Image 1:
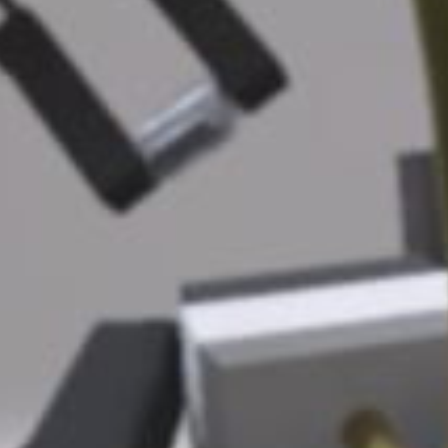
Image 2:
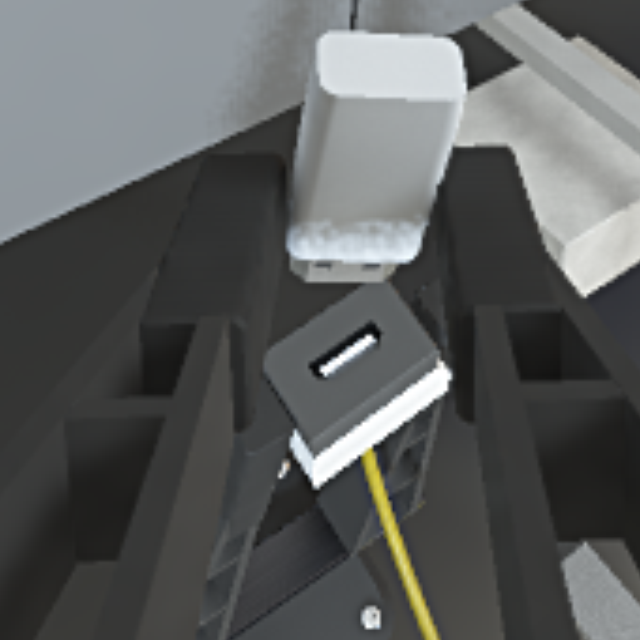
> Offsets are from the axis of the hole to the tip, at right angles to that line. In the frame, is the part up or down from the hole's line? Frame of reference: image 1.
It's up from the line in the frame.
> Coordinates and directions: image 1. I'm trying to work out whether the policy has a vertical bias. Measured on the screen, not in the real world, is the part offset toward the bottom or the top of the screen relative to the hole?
Top
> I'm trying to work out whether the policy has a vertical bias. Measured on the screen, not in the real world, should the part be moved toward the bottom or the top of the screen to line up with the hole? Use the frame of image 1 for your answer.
Bottom
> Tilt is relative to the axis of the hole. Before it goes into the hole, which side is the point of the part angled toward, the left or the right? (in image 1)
It's angled toward the left.
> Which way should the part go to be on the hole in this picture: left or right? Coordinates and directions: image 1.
right
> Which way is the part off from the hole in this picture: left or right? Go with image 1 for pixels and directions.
left
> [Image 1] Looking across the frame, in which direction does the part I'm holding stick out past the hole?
To the left.
